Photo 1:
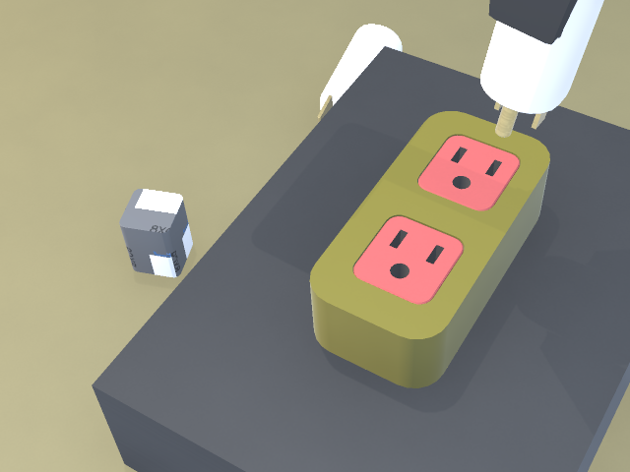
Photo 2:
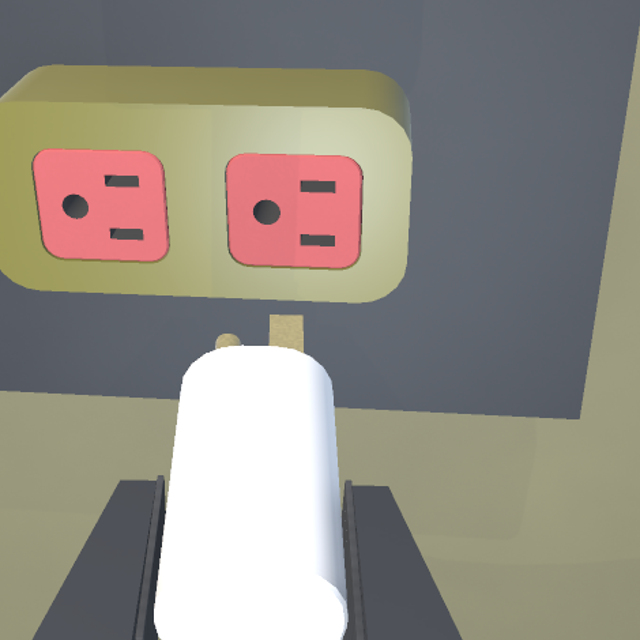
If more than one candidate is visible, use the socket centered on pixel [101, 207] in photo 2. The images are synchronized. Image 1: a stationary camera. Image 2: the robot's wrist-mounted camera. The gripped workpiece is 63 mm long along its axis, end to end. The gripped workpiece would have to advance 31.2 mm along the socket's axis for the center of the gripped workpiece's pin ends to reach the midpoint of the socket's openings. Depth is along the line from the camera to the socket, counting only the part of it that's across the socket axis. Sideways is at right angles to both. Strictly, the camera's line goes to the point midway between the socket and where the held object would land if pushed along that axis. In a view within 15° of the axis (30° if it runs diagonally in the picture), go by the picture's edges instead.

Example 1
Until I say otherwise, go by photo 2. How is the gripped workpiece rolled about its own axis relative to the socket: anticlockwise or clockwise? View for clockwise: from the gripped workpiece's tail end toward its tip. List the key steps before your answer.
Across its tip, its midline runs from [216, 341] to [300, 343]
Matched to the socket, that would run from [216, 342] to [300, 341]
So it's rolled about 3° clockwise
Final answer: clockwise
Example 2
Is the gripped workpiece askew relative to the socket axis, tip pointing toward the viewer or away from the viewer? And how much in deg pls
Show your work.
Tip at [258, 342]
50 mm back along its center line: [252, 549]
If it were straight, that would be at [218, 520]
The difference has a component of 17.6 px away from the viewer
At about 5.06 px/mm, that's 17.6 / 5.06 = 3.5 mm
Its tail end leans asin(3.5 / 50) = 4° that way, so its tip points toward the viewer
Final answer: toward, 4°
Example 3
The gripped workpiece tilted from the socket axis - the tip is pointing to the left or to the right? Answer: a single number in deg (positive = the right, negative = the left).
-8
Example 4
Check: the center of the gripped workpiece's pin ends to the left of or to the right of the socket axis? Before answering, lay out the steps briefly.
Tip at [258, 342], socket at [101, 207]
Gap along the axis ≈ 31.2 mm
Pushed straight in, it lands at [275, 267]
Its miss has a component of 183.7 px to the right
Scale that way ≈ 4.55 px/mm
Offset = 183.7 / 4.55 = 40.4 mm
Final answer: right
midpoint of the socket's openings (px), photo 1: [408, 257]
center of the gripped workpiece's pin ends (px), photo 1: [511, 123]
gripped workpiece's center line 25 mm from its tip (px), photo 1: [533, 56]
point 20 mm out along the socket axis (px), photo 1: [410, 214]
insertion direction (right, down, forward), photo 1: [0.05, 0.65, 0.76]
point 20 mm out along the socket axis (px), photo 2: [75, 248]
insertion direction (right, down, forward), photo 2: [0.11, -0.46, 0.88]
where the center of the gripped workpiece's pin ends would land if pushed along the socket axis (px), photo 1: [501, 193]
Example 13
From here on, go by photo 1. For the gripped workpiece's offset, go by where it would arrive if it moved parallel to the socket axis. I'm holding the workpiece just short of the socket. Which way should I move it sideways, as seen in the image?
Left.
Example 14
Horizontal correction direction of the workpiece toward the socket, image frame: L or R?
L
